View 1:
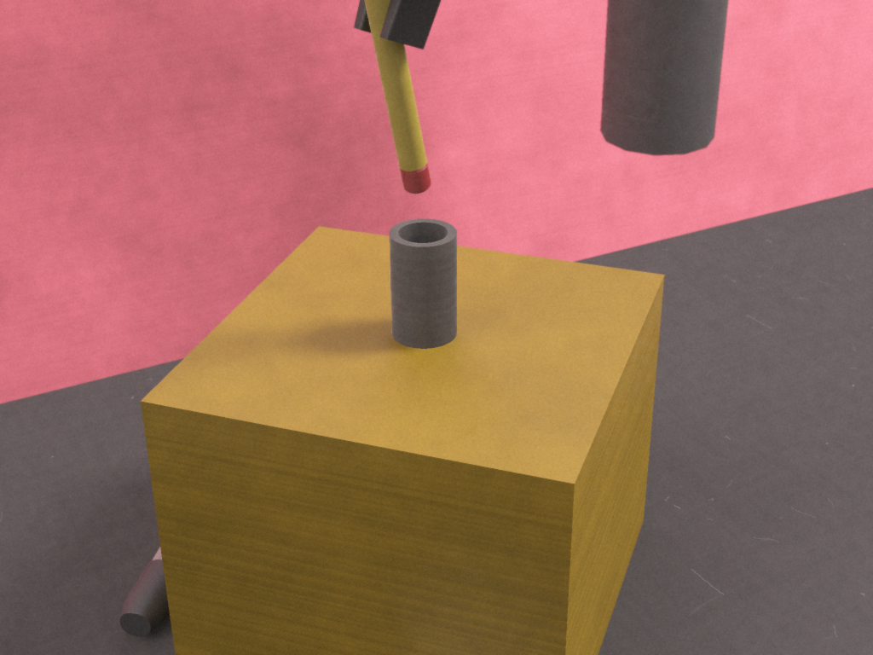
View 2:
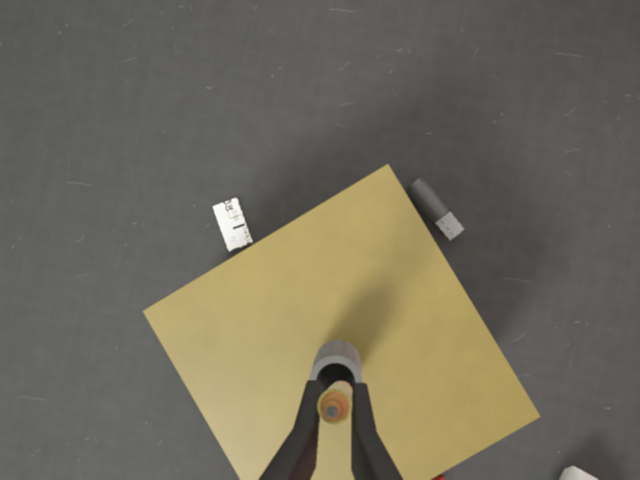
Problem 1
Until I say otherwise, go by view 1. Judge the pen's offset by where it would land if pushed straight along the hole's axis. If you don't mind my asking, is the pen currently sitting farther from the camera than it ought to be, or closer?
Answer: farther
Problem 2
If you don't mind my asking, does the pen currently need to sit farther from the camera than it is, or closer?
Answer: closer
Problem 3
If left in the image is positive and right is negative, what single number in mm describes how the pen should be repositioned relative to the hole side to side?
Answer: -1.4 mm
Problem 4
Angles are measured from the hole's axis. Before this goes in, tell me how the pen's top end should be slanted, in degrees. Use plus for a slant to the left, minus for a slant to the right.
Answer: -9°
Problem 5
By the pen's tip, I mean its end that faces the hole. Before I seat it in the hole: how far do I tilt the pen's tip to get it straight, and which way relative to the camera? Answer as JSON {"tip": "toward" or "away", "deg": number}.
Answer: {"tip": "toward", "deg": 8}
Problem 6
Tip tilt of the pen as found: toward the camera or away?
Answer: As found, the tip is tilted 8° away from the camera.
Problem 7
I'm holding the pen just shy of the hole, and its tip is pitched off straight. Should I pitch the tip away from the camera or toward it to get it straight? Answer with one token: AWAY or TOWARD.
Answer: TOWARD
